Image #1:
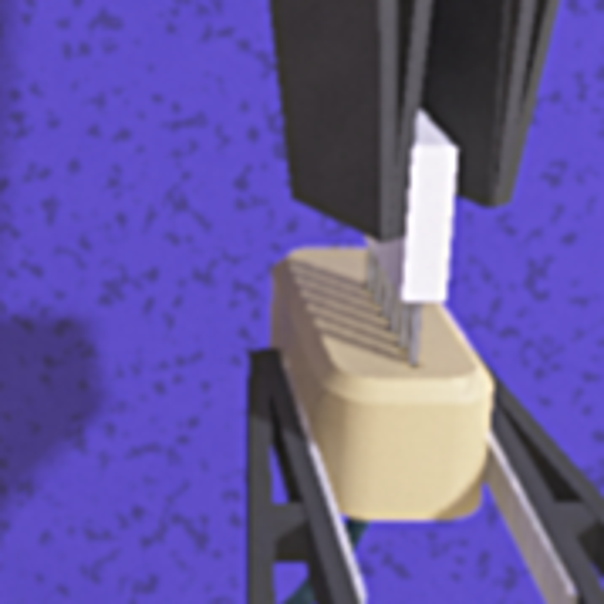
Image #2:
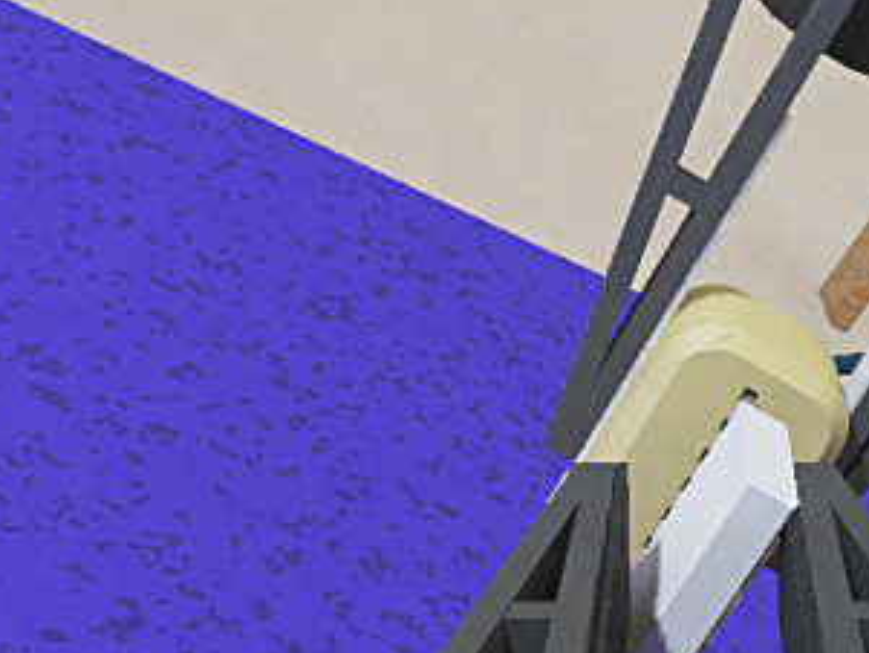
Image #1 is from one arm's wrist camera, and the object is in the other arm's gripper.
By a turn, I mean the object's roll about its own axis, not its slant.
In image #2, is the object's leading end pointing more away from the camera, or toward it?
Away
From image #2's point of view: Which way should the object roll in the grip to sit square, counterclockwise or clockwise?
Counterclockwise
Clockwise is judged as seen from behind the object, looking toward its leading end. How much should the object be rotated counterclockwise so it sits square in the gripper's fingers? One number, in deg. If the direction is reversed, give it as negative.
+31
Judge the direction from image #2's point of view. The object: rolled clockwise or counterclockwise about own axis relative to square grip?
Clockwise
